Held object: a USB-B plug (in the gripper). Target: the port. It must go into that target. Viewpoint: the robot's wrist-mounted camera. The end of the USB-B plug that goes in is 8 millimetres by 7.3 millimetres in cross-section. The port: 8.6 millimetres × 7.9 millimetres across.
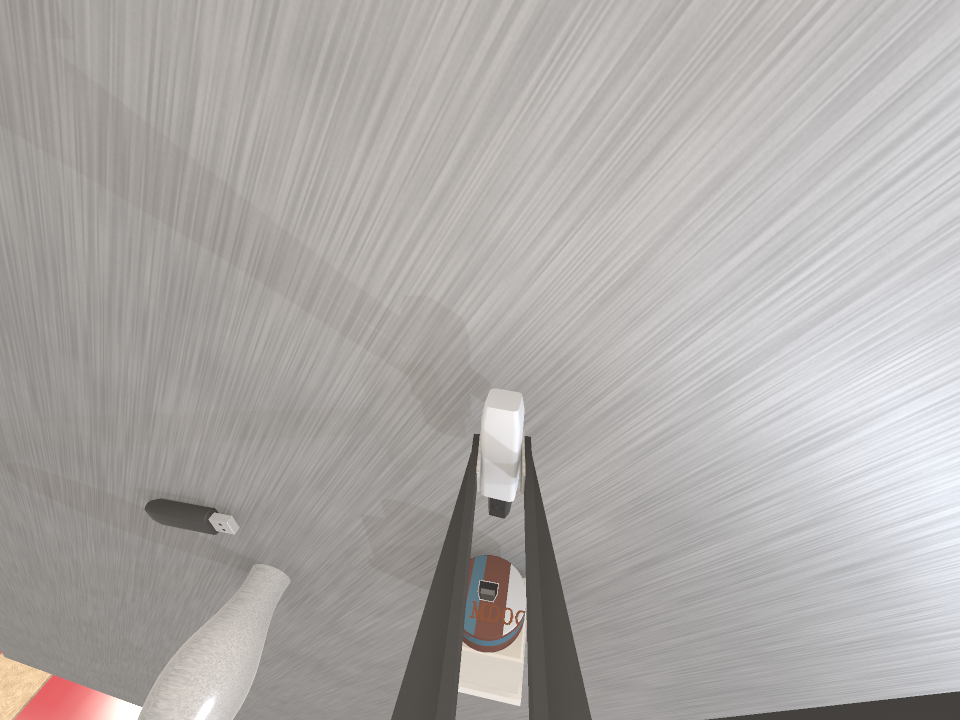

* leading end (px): [499, 508]
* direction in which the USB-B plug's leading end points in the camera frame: [0.00, 0.82, 0.58]

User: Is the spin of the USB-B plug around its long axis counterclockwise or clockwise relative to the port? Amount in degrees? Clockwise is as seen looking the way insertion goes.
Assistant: 5° clockwise
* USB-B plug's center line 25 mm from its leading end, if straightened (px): [500, 462]
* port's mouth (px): [487, 591]
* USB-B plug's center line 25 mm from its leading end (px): [501, 462]

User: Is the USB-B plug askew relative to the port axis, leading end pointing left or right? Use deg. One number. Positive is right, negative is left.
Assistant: 0
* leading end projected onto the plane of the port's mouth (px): [496, 592]

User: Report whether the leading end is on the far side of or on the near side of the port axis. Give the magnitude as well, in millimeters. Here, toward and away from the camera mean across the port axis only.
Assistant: 0.5 mm to the near side
